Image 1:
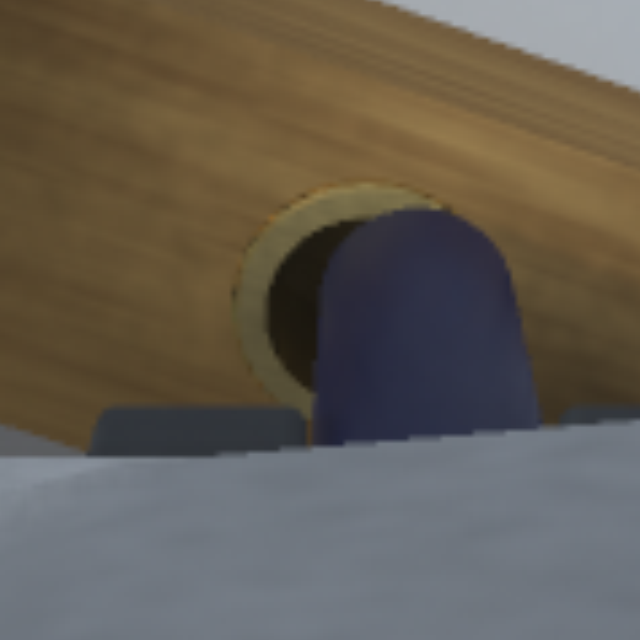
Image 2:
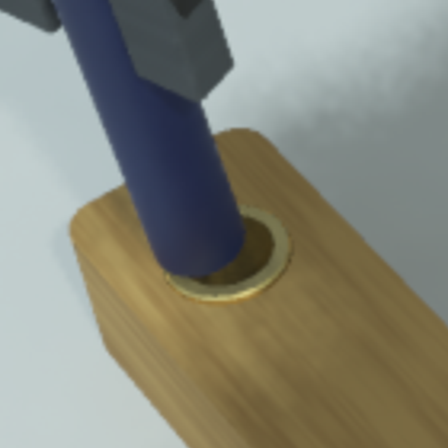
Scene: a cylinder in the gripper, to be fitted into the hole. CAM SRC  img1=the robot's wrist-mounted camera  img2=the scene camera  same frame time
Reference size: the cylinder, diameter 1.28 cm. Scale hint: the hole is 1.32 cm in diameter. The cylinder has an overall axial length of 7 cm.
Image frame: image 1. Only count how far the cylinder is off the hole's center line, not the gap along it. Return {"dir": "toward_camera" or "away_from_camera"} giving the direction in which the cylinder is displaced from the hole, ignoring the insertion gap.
{"dir": "toward_camera"}

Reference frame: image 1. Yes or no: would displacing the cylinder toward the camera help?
No

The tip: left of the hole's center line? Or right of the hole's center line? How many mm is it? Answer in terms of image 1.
Right, 3.5 mm

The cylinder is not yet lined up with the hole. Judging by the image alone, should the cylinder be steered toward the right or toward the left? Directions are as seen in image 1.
Toward the left

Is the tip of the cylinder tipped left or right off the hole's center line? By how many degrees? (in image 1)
Right, 0.7°

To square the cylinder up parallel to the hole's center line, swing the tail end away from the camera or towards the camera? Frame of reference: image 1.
Away

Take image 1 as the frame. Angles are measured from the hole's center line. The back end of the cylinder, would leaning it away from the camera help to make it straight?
Yes
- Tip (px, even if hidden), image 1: (417, 300)
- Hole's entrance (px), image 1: (365, 313)
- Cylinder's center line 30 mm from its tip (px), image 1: (426, 424)
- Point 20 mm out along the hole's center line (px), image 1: (372, 424)
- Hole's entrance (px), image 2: (226, 250)
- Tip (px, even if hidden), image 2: (200, 243)
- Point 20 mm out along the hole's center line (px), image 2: (199, 147)
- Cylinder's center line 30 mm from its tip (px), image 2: (147, 101)
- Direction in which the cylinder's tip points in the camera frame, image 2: [0.08, 0.63, 0.77]
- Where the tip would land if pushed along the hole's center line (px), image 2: (201, 246)
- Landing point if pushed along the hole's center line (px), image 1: (416, 296)
